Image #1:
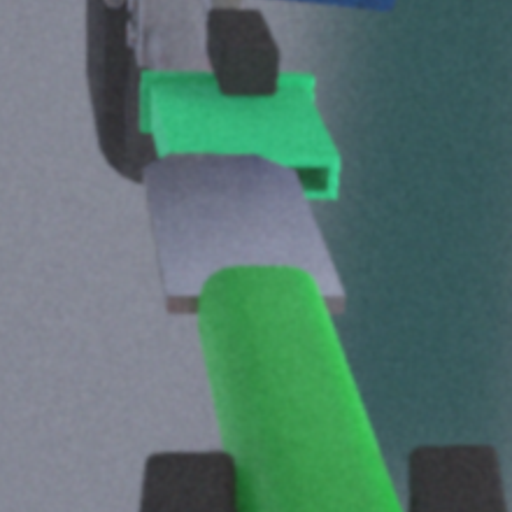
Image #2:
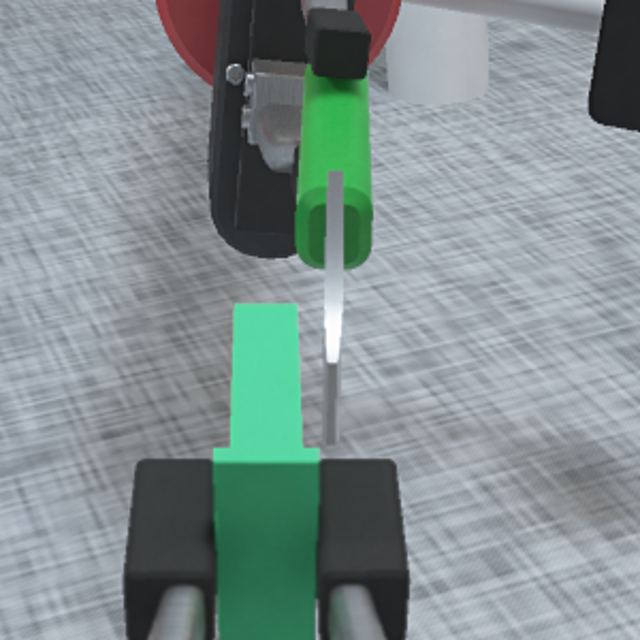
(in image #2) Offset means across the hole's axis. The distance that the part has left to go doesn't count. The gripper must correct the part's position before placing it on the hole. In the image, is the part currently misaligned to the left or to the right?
To the right
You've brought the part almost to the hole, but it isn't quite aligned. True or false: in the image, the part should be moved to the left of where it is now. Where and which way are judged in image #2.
True
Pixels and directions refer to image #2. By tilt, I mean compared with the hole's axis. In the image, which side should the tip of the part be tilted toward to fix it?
Right
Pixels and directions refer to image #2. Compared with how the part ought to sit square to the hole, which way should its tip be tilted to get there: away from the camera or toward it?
Away from the camera
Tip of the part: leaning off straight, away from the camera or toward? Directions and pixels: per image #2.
Toward
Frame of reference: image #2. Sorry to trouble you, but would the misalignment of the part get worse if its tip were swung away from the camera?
No
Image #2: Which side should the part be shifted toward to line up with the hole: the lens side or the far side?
the lens side
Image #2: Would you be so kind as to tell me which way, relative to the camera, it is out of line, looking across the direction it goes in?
Away from the camera
